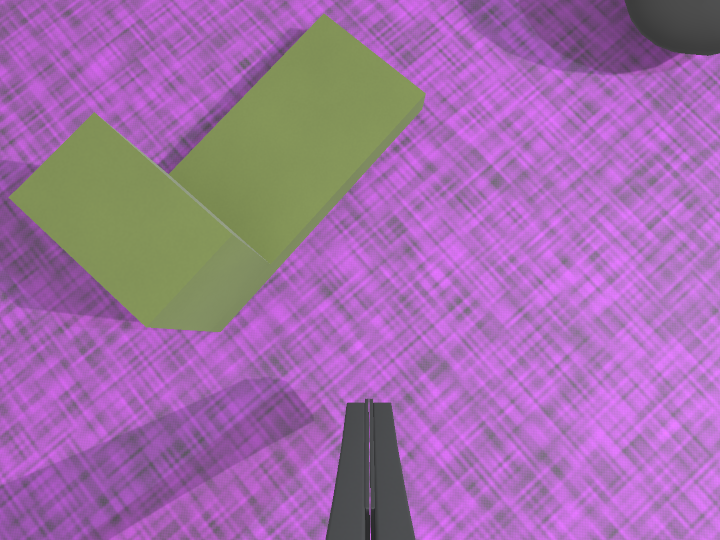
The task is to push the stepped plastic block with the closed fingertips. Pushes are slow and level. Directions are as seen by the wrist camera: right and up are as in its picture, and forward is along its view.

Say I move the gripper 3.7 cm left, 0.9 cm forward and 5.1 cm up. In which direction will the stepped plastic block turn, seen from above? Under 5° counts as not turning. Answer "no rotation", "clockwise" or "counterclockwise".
no rotation

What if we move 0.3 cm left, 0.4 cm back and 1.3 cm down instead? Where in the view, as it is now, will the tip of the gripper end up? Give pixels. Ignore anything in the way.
(358, 469)

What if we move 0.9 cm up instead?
(369, 387)

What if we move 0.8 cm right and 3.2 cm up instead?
(396, 308)
